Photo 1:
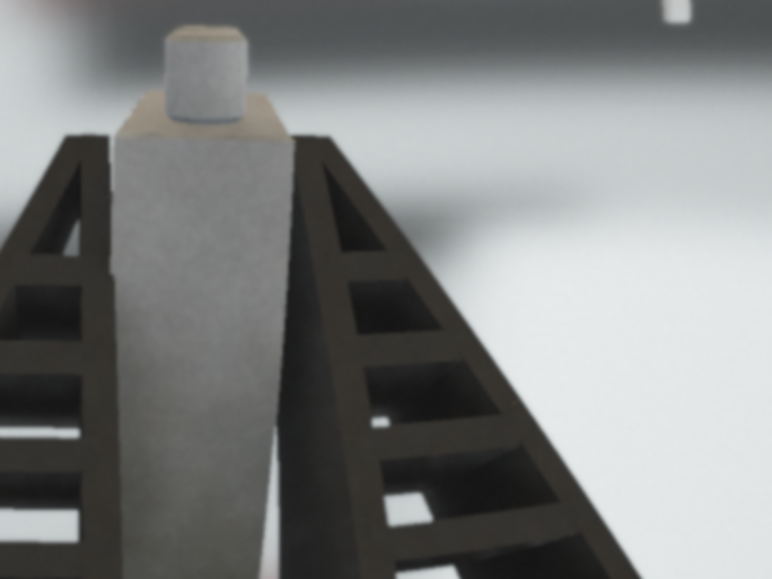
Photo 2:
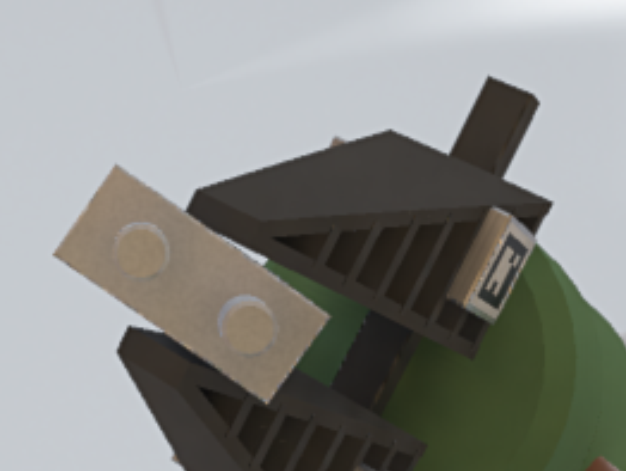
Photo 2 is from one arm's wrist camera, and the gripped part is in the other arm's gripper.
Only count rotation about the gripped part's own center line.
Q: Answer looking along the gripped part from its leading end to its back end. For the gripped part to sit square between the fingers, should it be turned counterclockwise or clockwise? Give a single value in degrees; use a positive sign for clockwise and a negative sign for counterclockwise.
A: -9
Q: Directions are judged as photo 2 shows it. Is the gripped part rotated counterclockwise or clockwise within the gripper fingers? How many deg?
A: clockwise, 9 deg
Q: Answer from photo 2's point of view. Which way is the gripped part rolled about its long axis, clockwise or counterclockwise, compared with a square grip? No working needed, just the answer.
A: clockwise
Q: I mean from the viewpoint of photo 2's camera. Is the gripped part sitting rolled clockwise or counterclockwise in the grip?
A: clockwise
